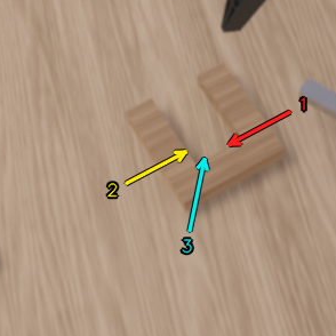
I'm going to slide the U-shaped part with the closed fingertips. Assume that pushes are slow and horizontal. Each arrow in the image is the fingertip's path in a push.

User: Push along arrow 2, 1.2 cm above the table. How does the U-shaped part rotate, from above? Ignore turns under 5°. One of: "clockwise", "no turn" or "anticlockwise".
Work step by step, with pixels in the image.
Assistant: The push goes from [126, 183] to [185, 152].
In the image, it goes mostly right.
The center of mass is at [208, 140].
The push's line passes through the center of mass.
Pushing right, through the center of mass, slides it with almost no turn.
Answer: no turn
